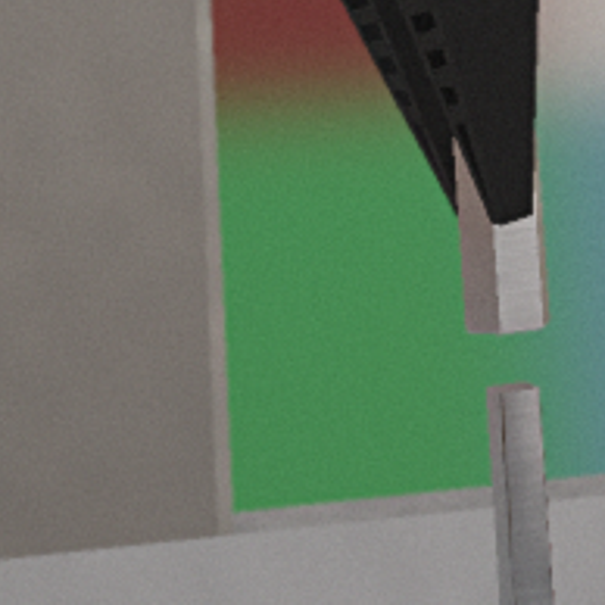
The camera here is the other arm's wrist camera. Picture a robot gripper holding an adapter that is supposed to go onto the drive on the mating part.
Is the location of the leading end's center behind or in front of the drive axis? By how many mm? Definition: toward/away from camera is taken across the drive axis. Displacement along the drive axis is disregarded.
Unclear from this view: somewhere between 8.0 mm in front and 3.0 mm behind. I'd look again from closer, or from another side.
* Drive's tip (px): (512, 387)
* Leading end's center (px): (508, 327)
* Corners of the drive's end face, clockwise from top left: (485, 387), (524, 381), (540, 387), (499, 393)
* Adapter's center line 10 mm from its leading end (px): (503, 258)
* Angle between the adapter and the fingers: 11°
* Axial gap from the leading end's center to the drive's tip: 8.7 mm
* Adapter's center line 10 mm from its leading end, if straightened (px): (504, 258)
